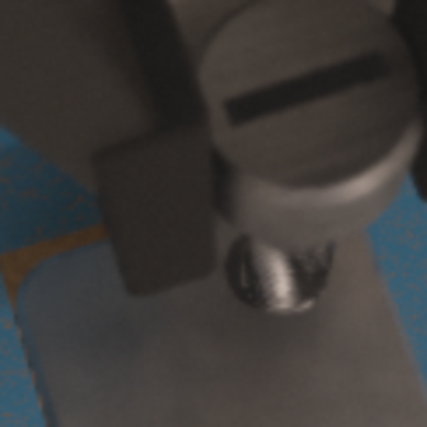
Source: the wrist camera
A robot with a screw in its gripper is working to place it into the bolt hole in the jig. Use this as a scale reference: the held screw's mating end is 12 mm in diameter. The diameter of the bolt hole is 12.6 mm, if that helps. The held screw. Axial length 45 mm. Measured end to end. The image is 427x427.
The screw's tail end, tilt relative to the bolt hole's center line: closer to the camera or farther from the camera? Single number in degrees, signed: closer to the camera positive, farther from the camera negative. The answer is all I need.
0.8
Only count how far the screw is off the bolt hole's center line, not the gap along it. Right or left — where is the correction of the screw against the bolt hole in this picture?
Left
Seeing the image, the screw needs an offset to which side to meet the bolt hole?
The left
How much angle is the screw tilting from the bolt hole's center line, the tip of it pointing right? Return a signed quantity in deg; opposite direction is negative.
1.7
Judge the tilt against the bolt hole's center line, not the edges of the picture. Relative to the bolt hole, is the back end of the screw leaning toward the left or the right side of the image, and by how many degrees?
Toward the left side, 1.7 degrees
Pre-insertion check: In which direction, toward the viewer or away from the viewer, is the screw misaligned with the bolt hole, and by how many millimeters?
Toward the viewer, 0.8 mm
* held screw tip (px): (284, 274)
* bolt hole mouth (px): (271, 267)
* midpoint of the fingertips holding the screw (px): (296, 175)
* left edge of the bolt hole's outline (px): (225, 259)
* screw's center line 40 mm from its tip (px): (302, 119)
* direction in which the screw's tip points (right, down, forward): [0.08, 0.20, 0.98]
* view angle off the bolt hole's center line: 23.1 degrees
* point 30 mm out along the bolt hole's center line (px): (289, 157)
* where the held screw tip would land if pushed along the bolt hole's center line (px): (284, 275)
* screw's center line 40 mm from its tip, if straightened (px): (316, 115)
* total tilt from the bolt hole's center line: 1.9 degrees
